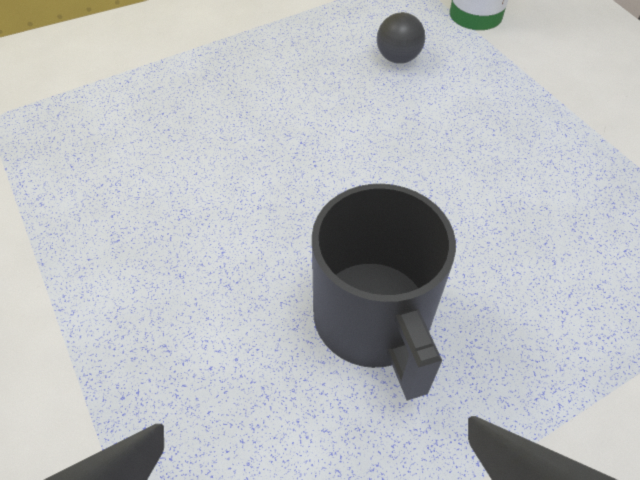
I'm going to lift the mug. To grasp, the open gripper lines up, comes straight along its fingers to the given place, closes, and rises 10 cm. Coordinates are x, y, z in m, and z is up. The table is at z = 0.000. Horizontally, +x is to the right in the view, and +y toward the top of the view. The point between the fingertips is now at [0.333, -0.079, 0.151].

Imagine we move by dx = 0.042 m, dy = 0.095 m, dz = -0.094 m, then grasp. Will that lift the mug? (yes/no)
yes

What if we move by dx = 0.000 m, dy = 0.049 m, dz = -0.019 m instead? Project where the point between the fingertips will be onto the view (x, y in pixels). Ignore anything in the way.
[317, 307]

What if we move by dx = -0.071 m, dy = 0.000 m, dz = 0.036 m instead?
[0, 386]

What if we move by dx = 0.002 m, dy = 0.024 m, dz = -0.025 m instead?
[322, 384]
